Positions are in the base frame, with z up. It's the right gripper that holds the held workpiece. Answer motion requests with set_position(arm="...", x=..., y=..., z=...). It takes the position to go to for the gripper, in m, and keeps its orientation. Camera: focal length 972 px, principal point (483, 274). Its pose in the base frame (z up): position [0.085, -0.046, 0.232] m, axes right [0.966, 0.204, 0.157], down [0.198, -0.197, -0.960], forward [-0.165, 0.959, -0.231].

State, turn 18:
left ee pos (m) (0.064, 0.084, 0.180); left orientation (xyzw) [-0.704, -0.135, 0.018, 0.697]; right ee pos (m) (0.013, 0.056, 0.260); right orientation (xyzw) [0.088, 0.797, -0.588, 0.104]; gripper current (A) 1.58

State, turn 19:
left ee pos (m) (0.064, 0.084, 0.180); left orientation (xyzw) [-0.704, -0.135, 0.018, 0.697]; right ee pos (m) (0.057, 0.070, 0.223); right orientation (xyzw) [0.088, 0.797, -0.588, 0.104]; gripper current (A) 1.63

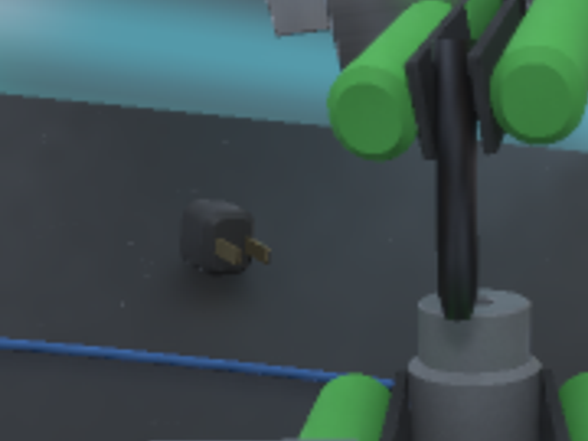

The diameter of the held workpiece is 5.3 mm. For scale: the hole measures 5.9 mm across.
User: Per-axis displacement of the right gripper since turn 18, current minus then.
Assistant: (0.044, 0.014, -0.037)
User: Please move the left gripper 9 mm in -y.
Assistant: set_position(arm="left", x=0.064, y=0.075, z=0.180)
